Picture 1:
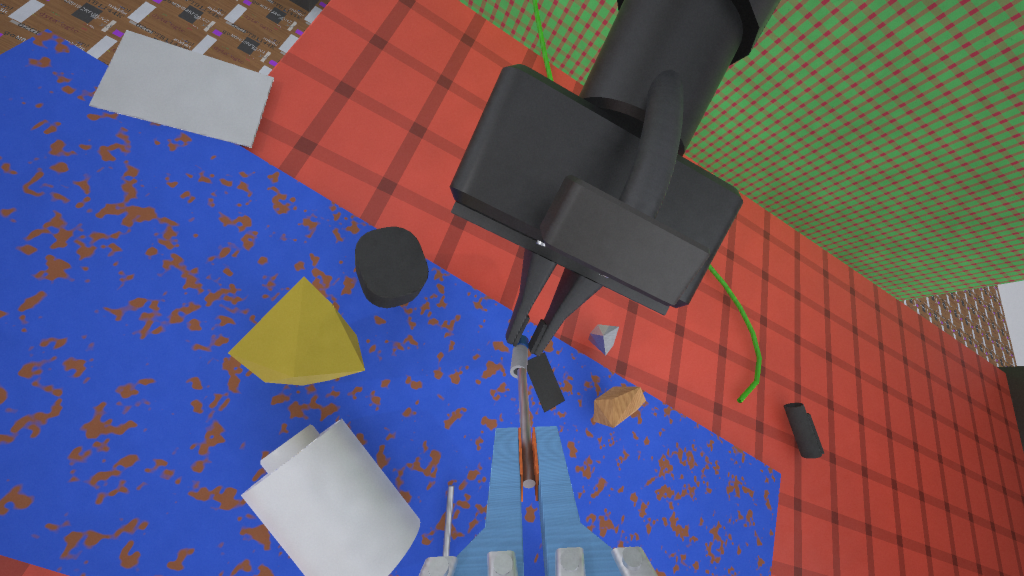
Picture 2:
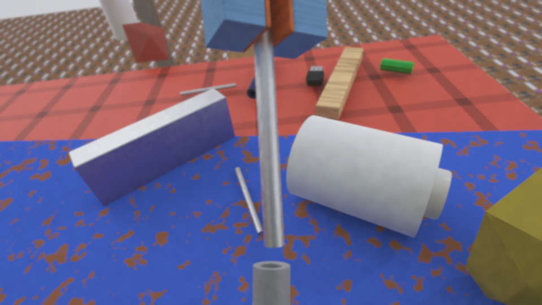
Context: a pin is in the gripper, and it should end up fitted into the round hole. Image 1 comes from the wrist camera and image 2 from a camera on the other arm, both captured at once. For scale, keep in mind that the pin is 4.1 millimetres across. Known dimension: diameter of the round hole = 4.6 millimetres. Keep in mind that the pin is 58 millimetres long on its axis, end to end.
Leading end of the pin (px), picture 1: (521, 371)
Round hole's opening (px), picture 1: (518, 372)
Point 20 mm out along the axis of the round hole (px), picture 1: (515, 403)
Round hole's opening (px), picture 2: (271, 265)
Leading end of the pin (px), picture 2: (274, 244)
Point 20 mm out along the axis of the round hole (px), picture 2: (271, 173)
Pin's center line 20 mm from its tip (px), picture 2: (268, 146)
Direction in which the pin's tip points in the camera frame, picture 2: [0.06, 1.00, -0.04]
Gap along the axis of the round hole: 5.2 mm
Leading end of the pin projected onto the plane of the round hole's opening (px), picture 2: (274, 271)
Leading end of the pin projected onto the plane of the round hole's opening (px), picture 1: (522, 363)
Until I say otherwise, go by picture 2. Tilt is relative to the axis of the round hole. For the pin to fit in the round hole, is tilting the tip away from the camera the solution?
No
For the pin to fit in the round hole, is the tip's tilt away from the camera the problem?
Yes
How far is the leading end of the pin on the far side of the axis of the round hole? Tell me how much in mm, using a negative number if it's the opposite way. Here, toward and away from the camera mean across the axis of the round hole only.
-5.5
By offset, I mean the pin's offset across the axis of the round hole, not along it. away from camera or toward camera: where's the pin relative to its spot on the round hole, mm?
toward camera, 5.5 mm
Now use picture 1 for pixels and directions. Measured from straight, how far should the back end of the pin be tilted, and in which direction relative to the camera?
4°, away from the camera
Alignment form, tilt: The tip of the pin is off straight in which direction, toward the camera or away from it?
The tip is off straight by 4° away from the camera.
